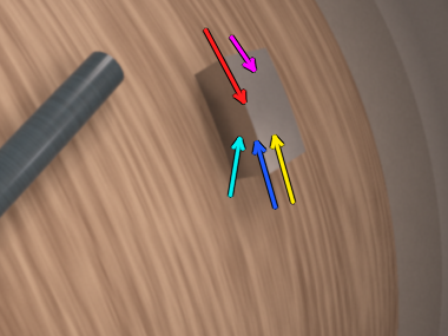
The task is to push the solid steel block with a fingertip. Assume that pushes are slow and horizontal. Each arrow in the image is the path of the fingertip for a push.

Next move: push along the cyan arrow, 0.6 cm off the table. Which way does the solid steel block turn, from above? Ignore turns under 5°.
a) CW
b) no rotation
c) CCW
c
